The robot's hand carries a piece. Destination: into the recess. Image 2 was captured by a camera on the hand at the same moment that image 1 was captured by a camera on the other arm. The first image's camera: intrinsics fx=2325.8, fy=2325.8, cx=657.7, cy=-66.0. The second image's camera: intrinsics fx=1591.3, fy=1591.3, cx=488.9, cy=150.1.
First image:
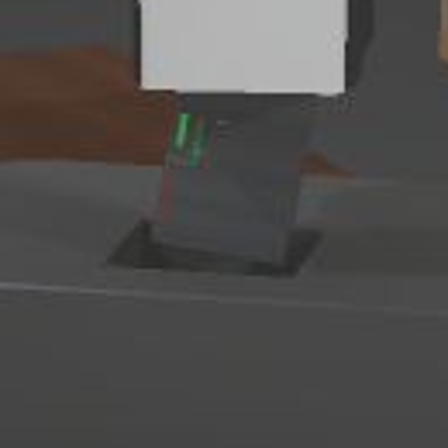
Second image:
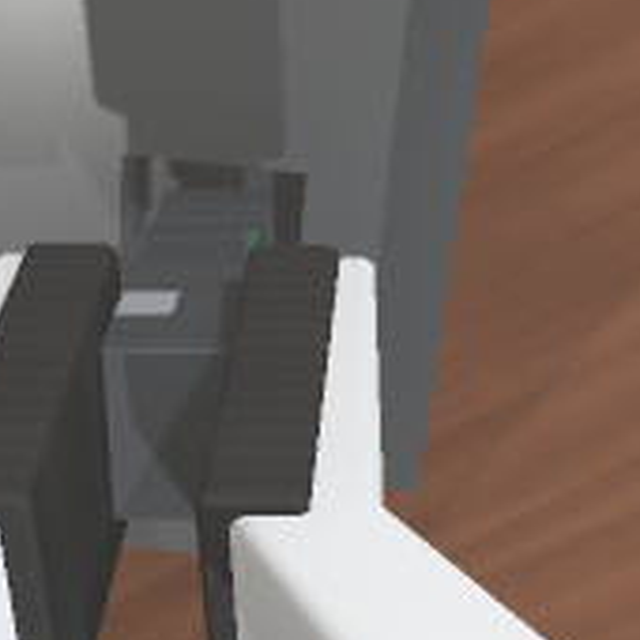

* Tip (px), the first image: (221, 240)
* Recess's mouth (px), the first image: (215, 247)
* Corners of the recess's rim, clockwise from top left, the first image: (142, 219), (325, 230), (293, 278), (98, 266)
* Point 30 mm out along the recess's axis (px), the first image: (217, 6)
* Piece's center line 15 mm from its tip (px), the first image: (243, 123)
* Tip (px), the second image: (222, 261)
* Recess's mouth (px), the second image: (208, 261)
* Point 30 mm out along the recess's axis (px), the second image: (161, 451)
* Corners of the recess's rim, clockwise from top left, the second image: (121, 153), (306, 173), (289, 361), (116, 344)
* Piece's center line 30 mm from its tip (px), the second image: (181, 404)
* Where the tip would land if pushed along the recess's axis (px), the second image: (224, 253)
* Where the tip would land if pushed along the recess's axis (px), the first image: (221, 252)
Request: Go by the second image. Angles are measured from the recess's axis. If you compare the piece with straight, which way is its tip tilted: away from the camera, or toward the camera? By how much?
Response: Away from the camera, 10 degrees
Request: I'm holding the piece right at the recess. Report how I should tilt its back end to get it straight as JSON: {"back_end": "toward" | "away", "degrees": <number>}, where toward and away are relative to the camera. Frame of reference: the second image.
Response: {"back_end": "away", "degrees": 10}
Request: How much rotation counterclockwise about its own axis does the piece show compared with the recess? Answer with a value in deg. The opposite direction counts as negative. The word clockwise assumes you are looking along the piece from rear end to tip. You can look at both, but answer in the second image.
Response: +6
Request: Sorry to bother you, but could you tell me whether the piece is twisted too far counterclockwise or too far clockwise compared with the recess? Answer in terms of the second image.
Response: Counterclockwise
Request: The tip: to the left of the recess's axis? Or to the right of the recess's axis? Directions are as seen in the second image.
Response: Right
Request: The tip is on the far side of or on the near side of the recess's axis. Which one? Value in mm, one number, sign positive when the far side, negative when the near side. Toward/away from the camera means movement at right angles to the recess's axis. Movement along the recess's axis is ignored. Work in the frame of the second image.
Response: -1
